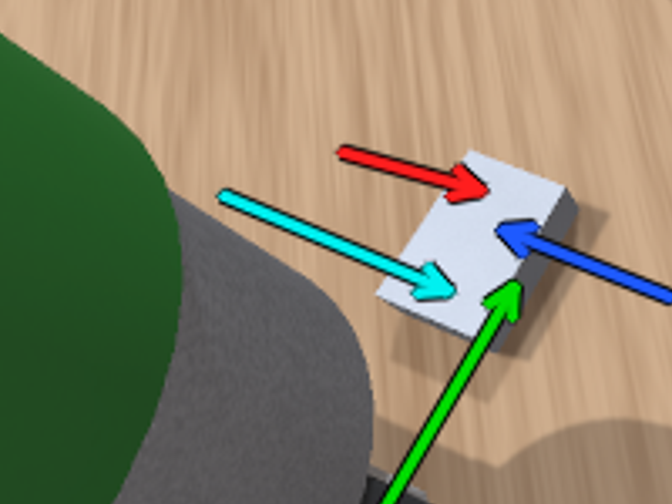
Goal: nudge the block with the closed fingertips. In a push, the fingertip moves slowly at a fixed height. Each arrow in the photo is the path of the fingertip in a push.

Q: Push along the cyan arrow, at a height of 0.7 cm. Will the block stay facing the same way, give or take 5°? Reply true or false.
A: false

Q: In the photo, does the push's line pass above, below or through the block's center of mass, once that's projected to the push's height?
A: Below it

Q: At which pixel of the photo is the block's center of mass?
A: [483, 249]
